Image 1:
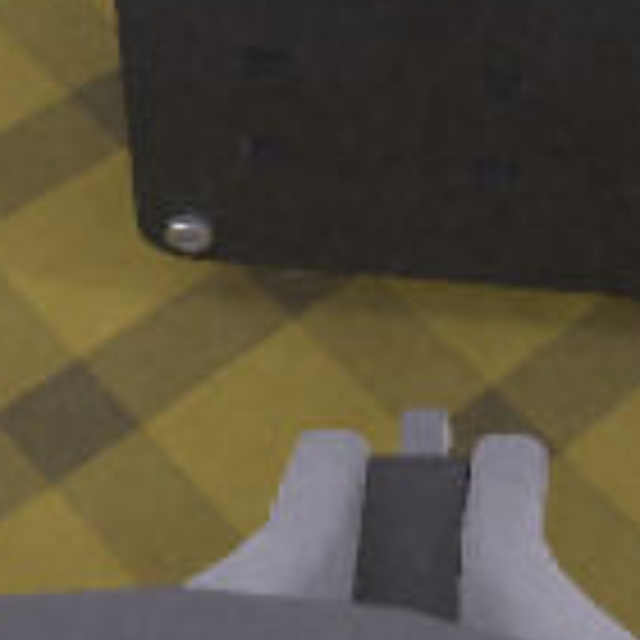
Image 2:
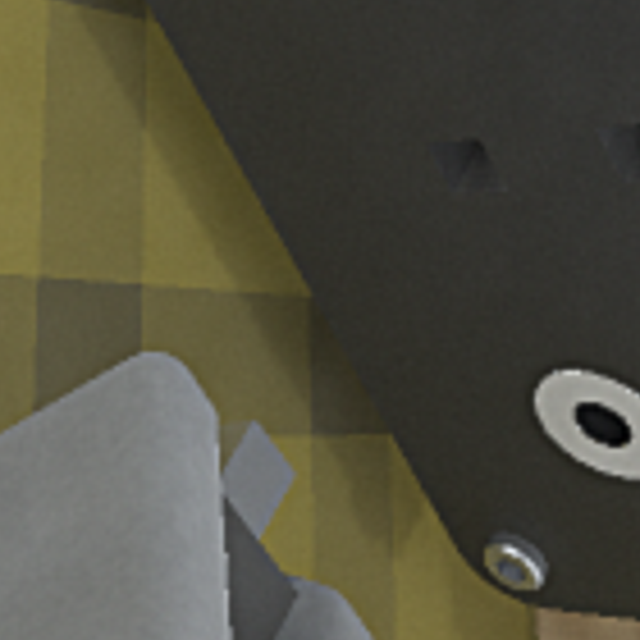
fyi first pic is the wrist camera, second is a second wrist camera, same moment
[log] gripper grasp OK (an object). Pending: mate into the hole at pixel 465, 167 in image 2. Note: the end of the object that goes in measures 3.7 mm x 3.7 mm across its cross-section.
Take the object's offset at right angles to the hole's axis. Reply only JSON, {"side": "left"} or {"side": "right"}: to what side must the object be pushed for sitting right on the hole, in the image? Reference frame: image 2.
{"side": "right"}

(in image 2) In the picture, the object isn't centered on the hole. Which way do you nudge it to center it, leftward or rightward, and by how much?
Rightward, 2.4 mm

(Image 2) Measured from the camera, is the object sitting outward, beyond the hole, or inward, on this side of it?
Inward
